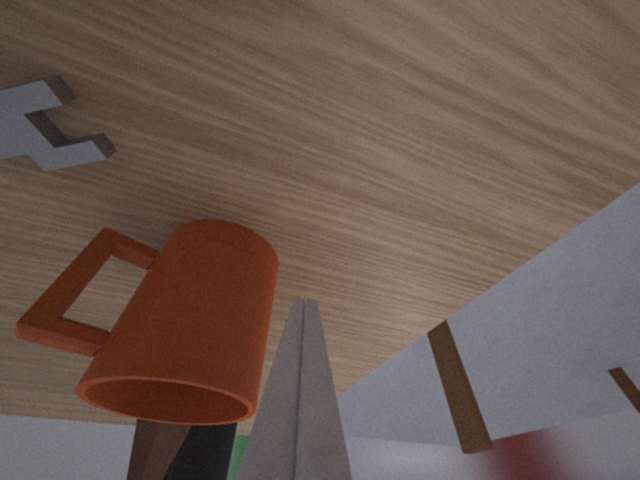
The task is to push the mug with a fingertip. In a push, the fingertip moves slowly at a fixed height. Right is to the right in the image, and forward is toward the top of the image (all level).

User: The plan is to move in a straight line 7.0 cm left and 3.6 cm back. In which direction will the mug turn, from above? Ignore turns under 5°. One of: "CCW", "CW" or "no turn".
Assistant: no turn

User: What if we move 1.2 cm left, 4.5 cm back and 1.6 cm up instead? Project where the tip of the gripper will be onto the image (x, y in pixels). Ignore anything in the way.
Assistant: (283, 381)

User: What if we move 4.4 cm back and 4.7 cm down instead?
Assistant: (311, 279)

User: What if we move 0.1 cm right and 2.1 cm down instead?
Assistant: (309, 266)
